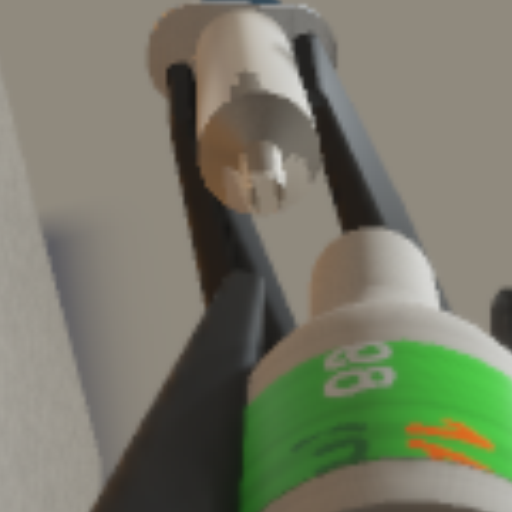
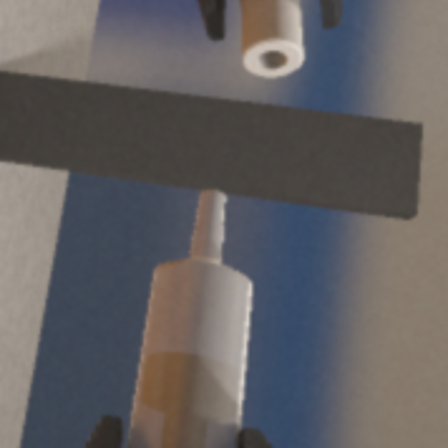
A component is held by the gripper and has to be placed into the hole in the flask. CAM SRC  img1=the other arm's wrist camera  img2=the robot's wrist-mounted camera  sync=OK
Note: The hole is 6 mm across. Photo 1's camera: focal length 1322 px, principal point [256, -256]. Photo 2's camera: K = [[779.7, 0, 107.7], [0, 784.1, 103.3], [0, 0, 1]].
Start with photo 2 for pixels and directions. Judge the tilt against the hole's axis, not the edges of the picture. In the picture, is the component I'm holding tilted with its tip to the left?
No
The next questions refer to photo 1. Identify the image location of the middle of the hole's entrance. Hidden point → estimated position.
[372, 288]
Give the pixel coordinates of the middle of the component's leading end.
[267, 195]
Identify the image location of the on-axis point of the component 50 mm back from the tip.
[247, 82]
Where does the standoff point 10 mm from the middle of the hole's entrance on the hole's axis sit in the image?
[367, 246]
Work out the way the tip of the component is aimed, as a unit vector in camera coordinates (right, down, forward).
[0.05, 0.01, -1.00]
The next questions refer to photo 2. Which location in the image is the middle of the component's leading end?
[212, 195]
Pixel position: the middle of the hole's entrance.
[272, 60]
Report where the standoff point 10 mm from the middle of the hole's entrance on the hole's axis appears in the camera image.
[274, 103]
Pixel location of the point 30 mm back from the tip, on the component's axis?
[191, 370]
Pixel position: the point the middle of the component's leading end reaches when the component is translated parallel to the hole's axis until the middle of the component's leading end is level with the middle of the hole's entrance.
[214, 58]
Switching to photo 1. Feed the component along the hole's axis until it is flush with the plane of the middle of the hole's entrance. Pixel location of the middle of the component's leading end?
[255, 306]
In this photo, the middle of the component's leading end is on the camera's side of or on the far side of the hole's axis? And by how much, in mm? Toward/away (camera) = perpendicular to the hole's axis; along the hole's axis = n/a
Far side, 1.9 mm
